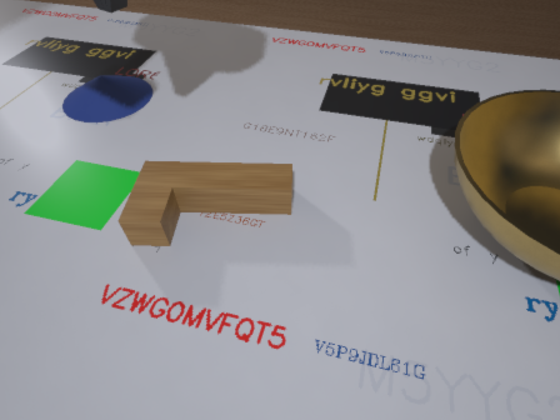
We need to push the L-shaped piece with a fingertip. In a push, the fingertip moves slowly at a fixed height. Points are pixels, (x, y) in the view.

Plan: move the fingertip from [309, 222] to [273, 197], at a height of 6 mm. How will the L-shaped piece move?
It slides, and turns counterclockwise by about 15° (seen from above).
